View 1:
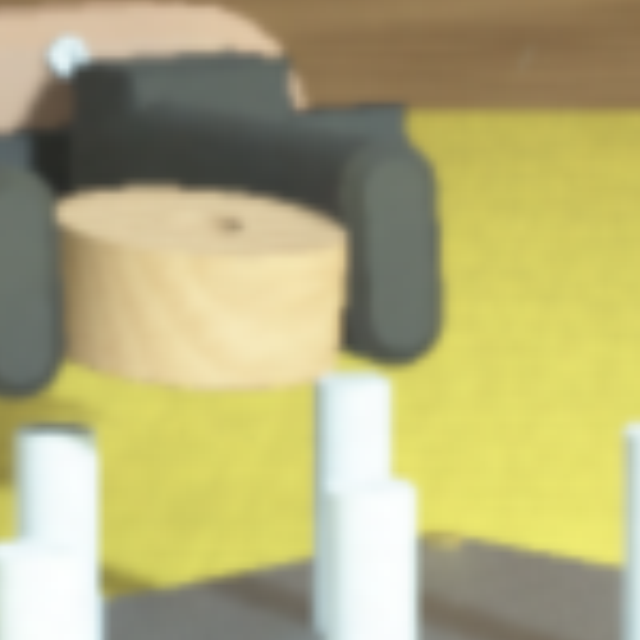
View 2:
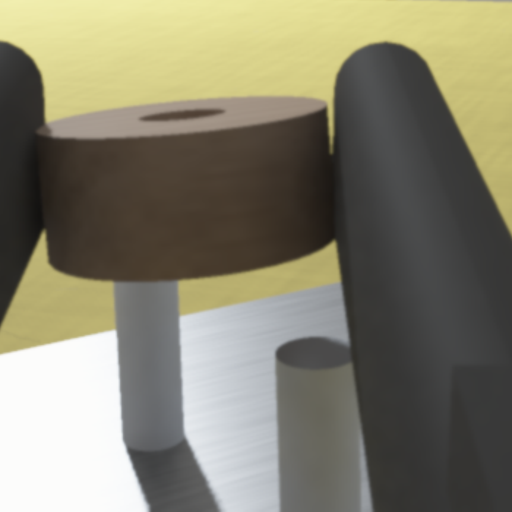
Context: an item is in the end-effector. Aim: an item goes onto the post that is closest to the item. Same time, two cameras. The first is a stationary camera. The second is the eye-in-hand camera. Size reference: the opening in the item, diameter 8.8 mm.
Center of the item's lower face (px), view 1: (190, 352)
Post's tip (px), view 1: (56, 429)
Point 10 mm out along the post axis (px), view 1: (55, 332)
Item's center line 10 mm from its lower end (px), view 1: (198, 256)
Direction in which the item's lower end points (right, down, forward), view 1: [-0.06, 0.98, 0.18]
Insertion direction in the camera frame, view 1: [0.01, 1.00, 0.09]
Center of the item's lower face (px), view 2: (193, 246)
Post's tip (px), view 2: (316, 352)
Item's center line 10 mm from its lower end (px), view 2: (185, 148)
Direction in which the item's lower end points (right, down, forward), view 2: [0.08, 0.99, 0.09]
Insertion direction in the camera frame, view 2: [0.03, 0.98, 0.19]
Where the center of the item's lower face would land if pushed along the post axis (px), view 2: (197, 326)
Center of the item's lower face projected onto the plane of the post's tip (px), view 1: (190, 436)
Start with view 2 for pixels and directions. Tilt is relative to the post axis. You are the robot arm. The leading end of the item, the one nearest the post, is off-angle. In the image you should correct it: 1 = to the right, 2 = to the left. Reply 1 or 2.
2
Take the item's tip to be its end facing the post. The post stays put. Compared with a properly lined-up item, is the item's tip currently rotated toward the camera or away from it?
The tip is rotated 6° toward the camera.
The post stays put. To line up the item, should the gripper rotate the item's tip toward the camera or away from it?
Rotate the tip 6° away from the camera.
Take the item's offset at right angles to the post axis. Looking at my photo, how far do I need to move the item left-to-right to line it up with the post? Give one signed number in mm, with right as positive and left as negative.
+11.8 mm
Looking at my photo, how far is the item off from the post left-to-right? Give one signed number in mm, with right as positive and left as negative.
-11.8 mm
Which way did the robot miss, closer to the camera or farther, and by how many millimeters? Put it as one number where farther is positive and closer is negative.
+7.9 mm
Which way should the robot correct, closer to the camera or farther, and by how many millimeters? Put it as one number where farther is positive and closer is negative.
-7.9 mm
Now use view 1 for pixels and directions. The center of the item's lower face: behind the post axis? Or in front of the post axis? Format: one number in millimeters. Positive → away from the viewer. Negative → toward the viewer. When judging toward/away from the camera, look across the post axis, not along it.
-4.1
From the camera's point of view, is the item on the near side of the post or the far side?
The near side.
